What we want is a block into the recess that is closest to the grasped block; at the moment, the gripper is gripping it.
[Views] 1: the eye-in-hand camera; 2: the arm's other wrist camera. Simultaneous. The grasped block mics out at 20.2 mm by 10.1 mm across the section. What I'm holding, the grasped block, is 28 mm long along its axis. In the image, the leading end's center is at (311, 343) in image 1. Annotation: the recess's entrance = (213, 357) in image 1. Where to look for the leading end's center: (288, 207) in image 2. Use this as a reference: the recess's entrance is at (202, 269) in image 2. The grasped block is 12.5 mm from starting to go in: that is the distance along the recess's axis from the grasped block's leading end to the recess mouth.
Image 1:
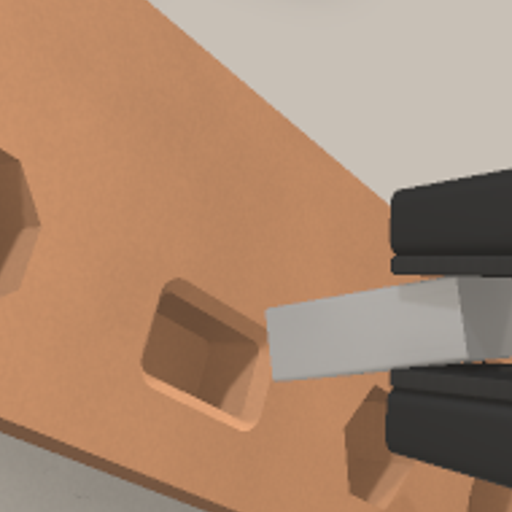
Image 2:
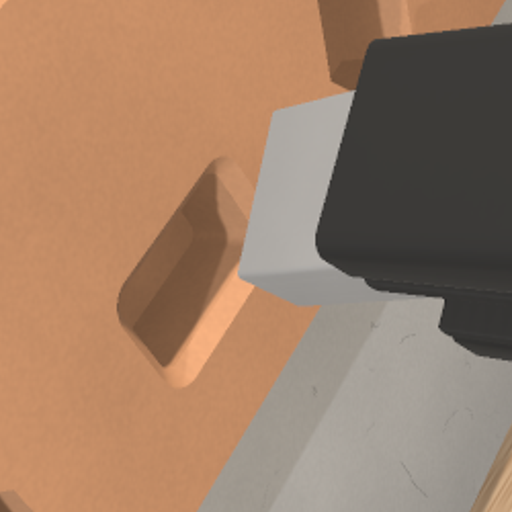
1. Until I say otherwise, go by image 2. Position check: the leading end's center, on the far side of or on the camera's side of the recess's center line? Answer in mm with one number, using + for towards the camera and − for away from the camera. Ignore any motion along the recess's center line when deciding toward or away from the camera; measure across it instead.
0
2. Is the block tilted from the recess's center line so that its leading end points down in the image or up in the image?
down
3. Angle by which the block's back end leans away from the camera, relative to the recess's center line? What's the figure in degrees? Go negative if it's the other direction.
-6
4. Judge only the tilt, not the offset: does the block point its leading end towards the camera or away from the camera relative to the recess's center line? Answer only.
away
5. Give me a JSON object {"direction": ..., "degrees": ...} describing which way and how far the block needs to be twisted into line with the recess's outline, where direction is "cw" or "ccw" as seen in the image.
{"direction": "cw", "degrees": 23}
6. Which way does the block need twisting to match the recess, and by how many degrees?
Clockwise, 23°
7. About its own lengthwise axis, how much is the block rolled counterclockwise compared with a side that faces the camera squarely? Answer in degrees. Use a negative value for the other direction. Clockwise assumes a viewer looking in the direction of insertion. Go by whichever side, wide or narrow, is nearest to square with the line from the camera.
-28
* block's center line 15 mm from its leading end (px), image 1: (404, 330)
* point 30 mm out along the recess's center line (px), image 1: (384, 366)
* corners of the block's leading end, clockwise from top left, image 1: (264, 308), (345, 308), (354, 375), (273, 382)
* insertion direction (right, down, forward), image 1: [-0.69, 0.03, 0.72]
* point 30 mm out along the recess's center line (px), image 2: (417, 286)
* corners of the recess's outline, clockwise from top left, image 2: (223, 166), (271, 237), (180, 377), (125, 305)
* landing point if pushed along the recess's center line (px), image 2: (207, 205)
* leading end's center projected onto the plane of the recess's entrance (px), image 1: (247, 340)
